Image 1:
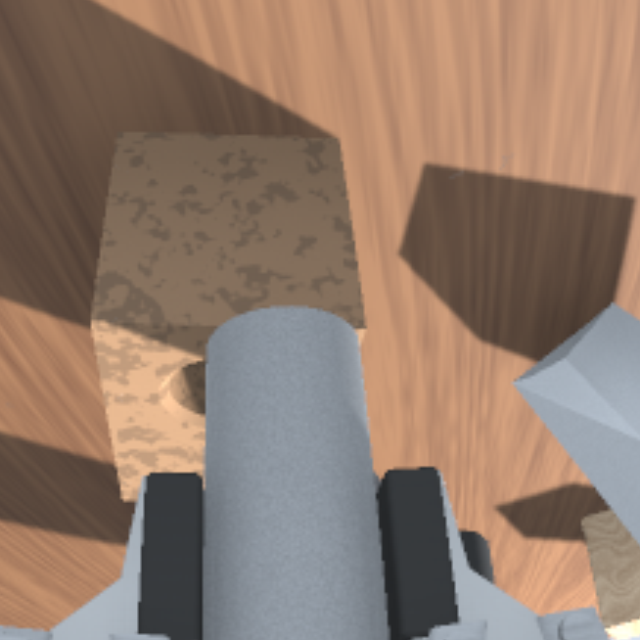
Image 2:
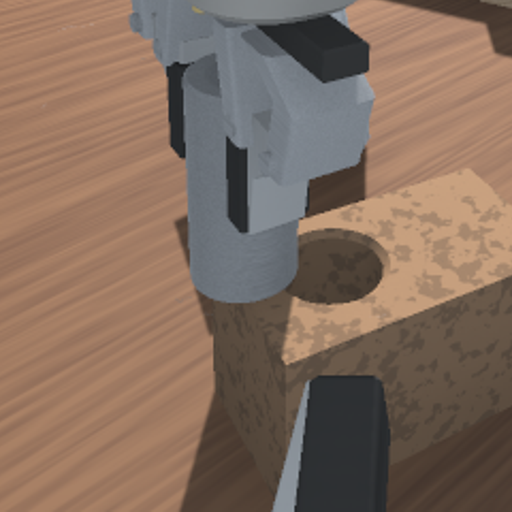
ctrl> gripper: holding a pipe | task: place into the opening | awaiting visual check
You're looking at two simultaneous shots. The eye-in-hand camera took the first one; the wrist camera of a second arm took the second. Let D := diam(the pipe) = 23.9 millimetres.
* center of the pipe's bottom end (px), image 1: [283, 350]
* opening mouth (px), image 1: [237, 397]
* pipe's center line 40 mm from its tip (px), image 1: [294, 601]
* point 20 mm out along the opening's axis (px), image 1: [237, 501]
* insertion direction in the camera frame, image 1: [0.00, -0.71, 0.71]
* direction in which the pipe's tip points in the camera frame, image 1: [0.00, -0.71, 0.71]
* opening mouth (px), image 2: [331, 264]
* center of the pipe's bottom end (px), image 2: [244, 267]
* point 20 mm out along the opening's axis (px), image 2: [334, 192]
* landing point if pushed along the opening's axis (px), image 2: [244, 274]
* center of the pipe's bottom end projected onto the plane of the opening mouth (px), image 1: [282, 339]

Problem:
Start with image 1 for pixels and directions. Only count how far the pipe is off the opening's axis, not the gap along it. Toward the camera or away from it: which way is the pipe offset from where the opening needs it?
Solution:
Toward

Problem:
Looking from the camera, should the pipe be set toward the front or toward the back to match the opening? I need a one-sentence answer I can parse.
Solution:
It should be set toward the back.

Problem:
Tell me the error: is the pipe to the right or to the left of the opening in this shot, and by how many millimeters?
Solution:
To the right, 7.8 millimeters

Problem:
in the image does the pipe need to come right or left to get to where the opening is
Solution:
left

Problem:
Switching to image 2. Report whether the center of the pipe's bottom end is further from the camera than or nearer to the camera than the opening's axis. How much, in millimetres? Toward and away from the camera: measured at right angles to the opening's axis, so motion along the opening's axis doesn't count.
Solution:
nearer, 2.5 mm

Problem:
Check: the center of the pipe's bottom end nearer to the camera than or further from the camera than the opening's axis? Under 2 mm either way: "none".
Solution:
nearer
